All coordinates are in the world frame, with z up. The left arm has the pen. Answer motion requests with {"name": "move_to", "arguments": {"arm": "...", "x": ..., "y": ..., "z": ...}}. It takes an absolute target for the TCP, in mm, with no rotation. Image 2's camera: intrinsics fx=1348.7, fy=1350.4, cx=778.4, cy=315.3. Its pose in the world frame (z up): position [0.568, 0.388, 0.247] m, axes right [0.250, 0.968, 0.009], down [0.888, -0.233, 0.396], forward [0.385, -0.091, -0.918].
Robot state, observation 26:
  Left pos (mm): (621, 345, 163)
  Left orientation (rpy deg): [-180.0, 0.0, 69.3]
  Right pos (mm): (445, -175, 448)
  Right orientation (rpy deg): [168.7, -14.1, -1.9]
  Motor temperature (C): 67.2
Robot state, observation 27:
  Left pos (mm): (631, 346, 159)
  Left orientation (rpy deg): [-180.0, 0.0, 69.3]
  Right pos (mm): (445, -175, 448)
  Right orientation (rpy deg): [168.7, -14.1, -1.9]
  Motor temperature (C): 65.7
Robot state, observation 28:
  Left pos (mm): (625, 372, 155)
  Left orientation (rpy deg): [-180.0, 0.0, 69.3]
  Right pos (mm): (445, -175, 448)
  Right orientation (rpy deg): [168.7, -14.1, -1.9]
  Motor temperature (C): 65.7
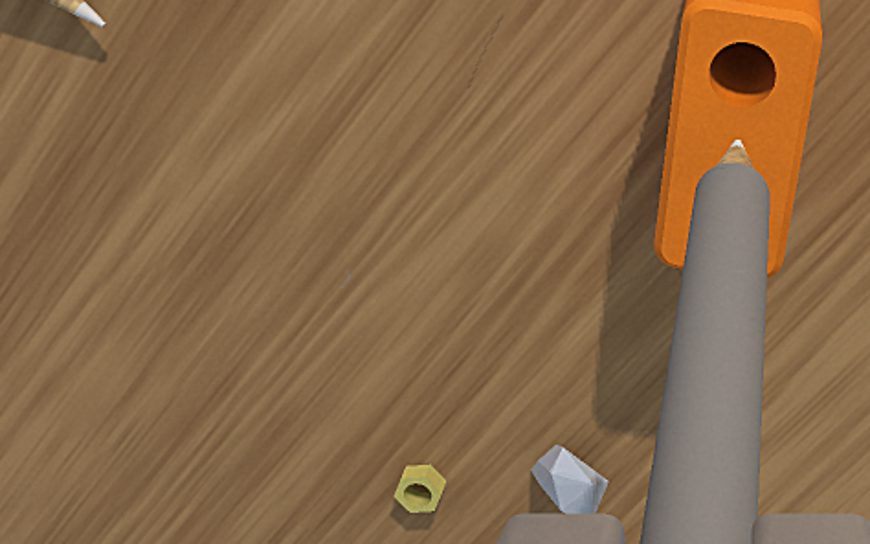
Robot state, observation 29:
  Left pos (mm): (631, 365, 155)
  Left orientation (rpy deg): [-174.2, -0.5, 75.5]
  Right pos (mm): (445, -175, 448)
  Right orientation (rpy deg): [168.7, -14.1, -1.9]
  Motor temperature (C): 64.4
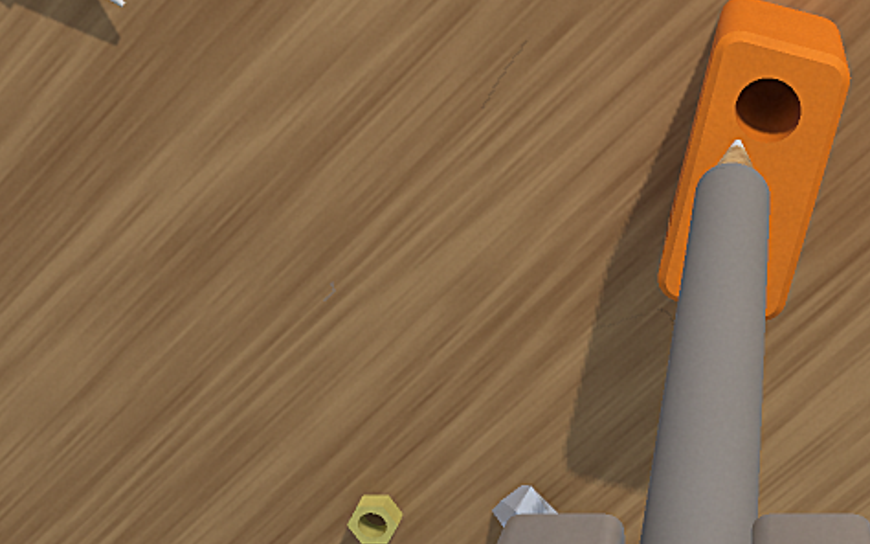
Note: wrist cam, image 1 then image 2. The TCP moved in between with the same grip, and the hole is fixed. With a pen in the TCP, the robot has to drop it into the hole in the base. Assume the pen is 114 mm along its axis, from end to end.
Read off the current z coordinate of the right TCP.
448 mm
